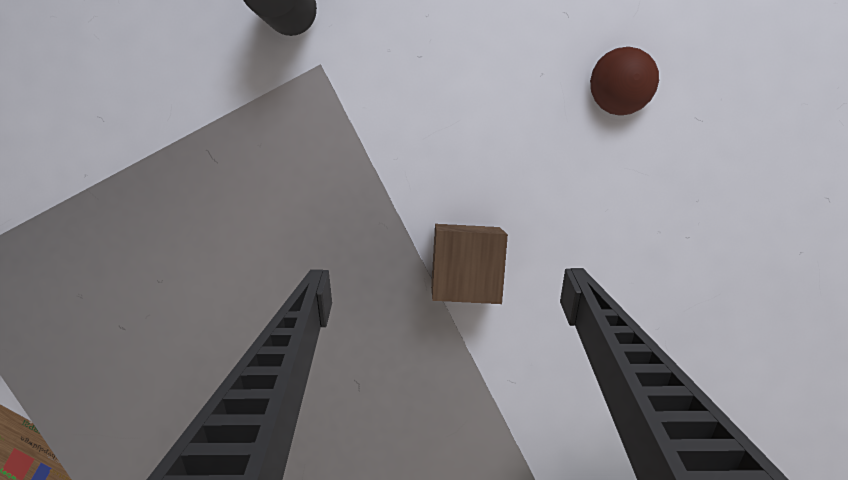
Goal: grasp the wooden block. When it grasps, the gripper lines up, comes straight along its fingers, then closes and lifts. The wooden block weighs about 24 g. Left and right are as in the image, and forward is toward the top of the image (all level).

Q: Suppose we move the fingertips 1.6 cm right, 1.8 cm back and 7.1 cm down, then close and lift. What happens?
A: The fingers miss it, and close on air.

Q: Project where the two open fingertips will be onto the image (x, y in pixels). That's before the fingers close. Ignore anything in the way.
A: [387, 286] and [554, 285]

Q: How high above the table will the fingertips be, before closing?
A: 3.4 cm
